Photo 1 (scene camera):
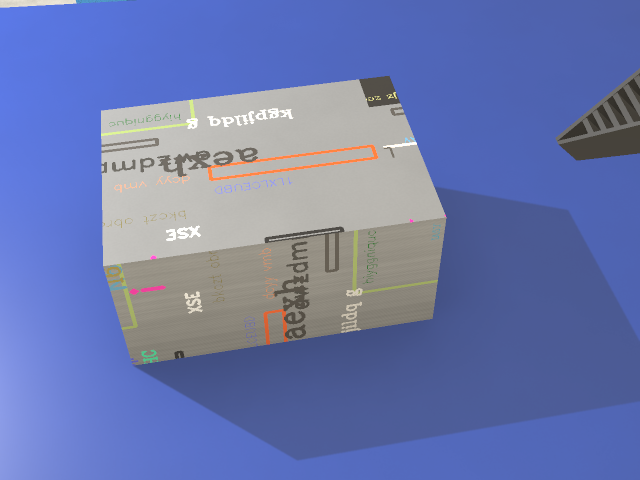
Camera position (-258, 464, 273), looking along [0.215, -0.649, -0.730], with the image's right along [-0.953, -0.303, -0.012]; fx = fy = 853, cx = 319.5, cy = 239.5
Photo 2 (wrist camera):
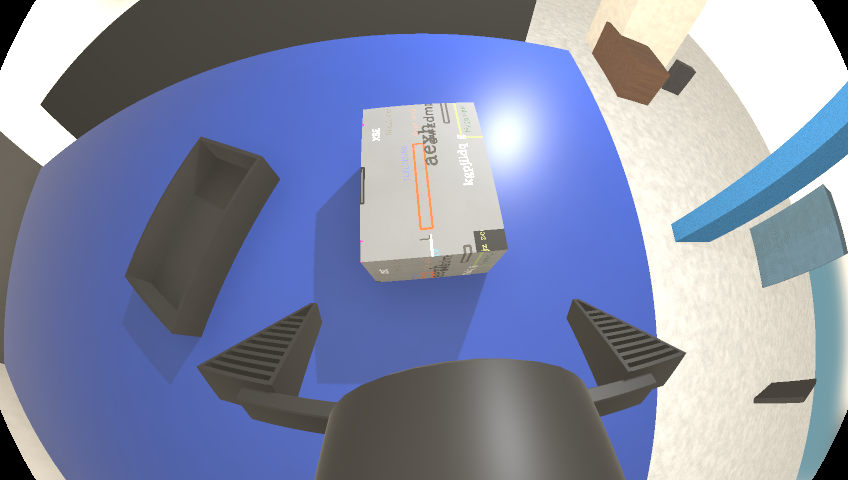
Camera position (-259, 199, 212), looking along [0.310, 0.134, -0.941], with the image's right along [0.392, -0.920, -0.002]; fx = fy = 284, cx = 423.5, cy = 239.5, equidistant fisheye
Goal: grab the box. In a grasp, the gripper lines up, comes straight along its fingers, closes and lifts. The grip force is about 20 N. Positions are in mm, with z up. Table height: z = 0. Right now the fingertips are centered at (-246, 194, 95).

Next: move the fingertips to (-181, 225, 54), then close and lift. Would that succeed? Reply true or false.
true

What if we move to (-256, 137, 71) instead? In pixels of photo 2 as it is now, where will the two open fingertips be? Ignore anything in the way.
(431, 382) and (621, 358)

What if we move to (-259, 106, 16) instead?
(470, 390) and (606, 370)

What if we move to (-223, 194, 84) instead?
(349, 270) and (570, 267)

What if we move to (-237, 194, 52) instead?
(353, 305) and (539, 302)
